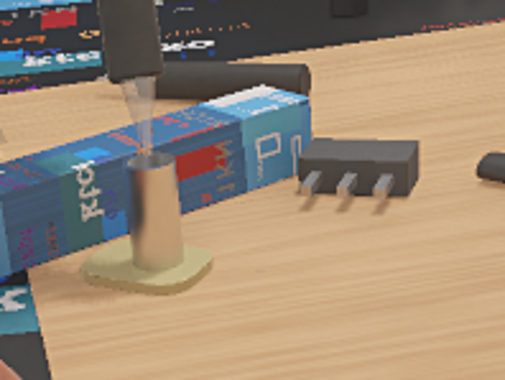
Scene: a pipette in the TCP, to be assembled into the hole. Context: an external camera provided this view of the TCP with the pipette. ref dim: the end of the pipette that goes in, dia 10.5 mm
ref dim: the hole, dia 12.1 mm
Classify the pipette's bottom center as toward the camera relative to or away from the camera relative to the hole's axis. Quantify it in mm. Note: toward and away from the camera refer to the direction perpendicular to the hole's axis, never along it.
Unclear from this view: probably between 13.0 mm toward and 3.0 mm toward. A closer look or another angle would help.
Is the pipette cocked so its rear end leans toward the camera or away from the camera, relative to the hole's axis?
Away
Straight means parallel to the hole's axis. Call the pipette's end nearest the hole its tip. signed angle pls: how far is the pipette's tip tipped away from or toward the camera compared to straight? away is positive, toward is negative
-20°
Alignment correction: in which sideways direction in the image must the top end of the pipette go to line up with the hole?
Right
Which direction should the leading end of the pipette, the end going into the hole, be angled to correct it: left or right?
left
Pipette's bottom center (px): (147, 155)
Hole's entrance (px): (148, 161)
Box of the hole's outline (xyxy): [127, 154, 168, 167]
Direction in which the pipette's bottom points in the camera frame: [0.14, 0.99, 0.02]
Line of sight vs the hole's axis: 71 deg
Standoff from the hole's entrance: 3.1 mm
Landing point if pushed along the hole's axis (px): (148, 165)
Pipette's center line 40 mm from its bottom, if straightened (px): (133, 19)
